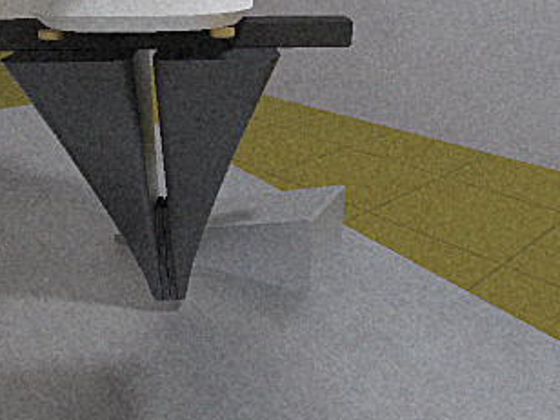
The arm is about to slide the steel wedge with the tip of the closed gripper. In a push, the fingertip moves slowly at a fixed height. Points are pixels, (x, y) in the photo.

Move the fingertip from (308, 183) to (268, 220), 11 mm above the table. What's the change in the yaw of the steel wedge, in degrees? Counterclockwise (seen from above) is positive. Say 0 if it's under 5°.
-10
